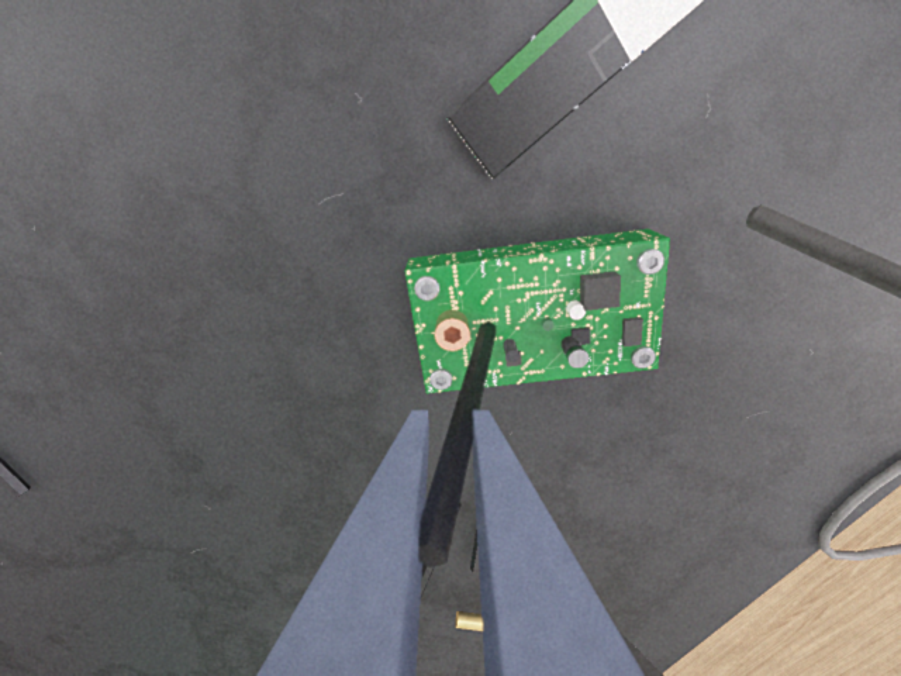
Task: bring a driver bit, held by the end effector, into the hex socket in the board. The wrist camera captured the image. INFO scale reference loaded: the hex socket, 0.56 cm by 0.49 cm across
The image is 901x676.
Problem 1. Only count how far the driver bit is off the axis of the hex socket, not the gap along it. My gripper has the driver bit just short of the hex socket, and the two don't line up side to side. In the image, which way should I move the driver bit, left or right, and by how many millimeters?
Left, 10 mm
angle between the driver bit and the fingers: 11°
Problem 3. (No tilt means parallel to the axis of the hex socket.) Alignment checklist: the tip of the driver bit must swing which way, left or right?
left
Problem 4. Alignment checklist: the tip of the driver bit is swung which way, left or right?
right
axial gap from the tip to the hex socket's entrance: 1 mm
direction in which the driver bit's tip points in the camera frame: [0.19, -0.43, 0.88]
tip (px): [488, 328]
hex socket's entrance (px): [452, 335]
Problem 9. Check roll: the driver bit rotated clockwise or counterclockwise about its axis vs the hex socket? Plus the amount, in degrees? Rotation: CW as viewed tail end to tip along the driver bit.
clockwise, 7°
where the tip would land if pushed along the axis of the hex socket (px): [488, 328]
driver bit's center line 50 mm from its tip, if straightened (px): [512, 448]
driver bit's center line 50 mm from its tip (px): [456, 450]
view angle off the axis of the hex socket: 24°
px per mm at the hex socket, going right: 3.6
